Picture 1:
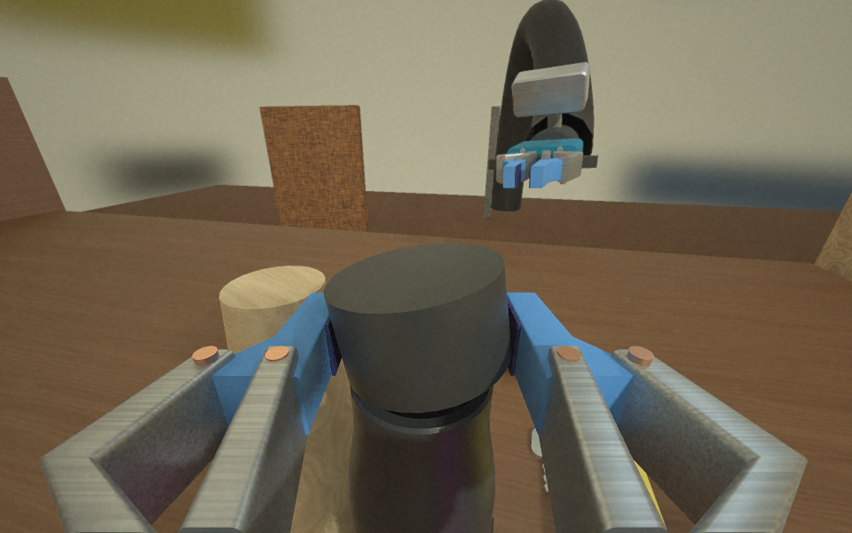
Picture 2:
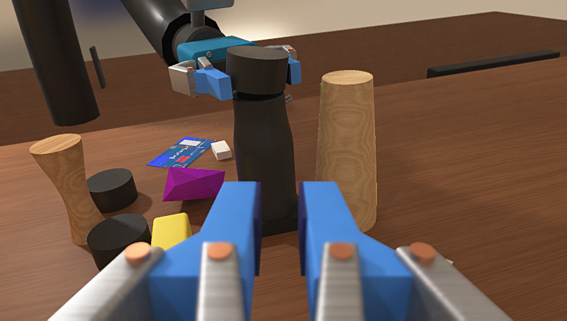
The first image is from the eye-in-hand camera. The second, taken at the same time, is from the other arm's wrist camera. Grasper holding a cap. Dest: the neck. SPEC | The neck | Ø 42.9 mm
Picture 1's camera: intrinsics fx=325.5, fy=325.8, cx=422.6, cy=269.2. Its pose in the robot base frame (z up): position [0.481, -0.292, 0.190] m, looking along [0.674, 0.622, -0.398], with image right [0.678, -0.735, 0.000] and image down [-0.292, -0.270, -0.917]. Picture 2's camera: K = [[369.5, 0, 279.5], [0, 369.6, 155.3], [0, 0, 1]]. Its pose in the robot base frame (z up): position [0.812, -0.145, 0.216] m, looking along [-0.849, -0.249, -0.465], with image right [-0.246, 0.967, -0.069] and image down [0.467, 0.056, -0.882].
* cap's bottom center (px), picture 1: (428, 351)
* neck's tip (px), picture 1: (421, 371)
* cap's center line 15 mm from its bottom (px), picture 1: (420, 306)
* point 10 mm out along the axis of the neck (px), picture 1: (421, 344)
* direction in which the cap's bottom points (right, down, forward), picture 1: [0.16, 0.93, 0.34]
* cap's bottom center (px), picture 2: (255, 85)
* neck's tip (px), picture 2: (258, 93)
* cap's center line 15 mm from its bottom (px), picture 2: (256, 66)
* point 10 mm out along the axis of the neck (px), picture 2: (257, 81)
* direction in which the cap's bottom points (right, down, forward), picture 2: [-0.10, 0.89, 0.44]
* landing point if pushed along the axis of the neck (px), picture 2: (256, 93)
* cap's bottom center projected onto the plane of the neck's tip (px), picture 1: (428, 370)
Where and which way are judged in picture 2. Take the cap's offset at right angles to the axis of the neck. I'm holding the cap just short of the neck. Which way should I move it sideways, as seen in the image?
Right.
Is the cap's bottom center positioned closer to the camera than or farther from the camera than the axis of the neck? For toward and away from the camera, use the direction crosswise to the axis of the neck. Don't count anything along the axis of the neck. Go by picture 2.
closer
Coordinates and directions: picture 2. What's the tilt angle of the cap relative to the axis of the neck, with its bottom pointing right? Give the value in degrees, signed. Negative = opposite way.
-10
